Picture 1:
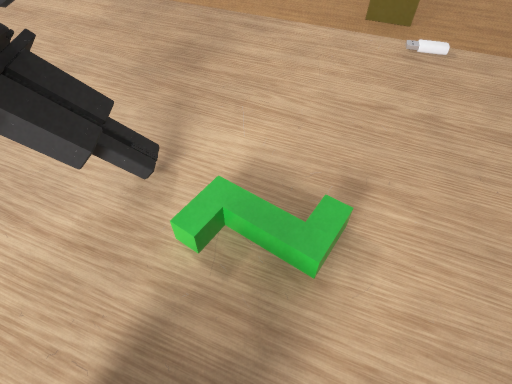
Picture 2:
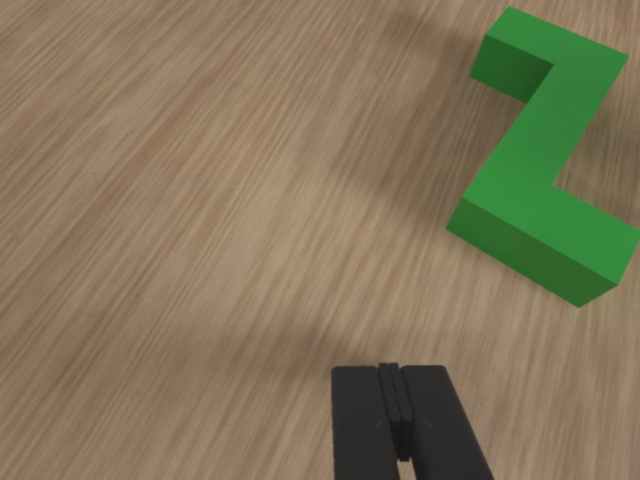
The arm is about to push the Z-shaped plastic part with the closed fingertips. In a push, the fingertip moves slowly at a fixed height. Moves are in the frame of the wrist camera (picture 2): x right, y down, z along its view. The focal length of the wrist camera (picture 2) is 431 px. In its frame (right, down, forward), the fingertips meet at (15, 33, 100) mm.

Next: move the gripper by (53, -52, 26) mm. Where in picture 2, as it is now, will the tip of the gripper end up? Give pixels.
(556, 172)

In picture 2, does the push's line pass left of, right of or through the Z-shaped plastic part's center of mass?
Right of it

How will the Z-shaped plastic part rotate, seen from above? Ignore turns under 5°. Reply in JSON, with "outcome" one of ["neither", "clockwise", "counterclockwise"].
{"outcome": "counterclockwise"}
